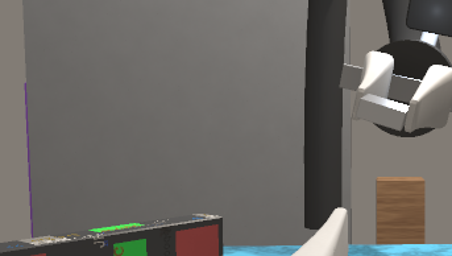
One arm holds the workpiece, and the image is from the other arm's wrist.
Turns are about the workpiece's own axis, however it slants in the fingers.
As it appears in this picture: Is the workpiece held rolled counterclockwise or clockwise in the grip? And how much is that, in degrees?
Clockwise, 5°

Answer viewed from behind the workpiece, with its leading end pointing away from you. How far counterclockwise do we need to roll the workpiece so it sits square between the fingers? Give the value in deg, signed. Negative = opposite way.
-5

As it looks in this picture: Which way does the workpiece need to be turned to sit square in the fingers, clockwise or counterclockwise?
Counterclockwise

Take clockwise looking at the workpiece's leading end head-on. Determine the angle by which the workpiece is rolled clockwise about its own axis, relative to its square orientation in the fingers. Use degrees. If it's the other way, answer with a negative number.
5
